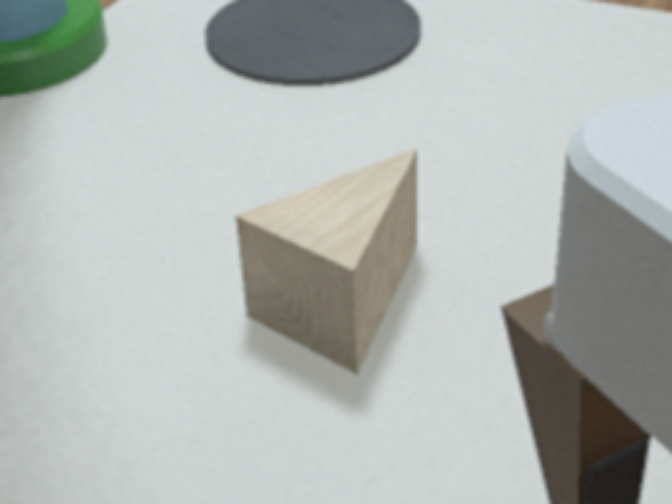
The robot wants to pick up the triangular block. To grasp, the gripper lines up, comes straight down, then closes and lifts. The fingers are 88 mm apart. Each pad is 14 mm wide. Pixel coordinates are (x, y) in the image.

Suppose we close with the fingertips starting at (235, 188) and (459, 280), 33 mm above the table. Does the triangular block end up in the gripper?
Yes.
